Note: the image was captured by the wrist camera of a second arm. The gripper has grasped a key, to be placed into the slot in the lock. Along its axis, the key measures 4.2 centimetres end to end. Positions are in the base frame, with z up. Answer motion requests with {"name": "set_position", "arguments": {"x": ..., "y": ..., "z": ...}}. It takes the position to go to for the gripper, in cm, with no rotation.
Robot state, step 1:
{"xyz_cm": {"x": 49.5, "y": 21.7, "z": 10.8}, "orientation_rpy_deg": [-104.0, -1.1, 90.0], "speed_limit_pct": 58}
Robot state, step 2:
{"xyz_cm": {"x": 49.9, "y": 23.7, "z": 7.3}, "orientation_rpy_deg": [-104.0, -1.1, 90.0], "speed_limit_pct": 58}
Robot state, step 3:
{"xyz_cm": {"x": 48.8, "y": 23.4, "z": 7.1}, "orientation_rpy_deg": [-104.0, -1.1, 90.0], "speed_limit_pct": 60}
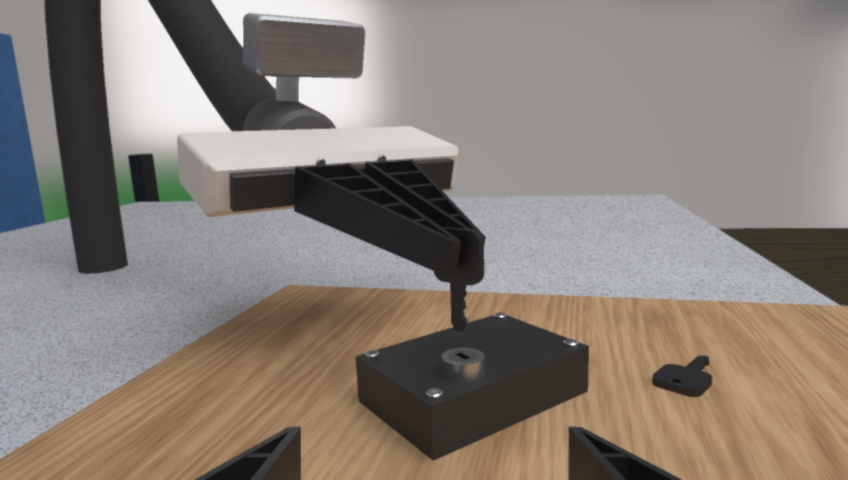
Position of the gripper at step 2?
{"x": 49.9, "y": 23.7, "z": 7.3}
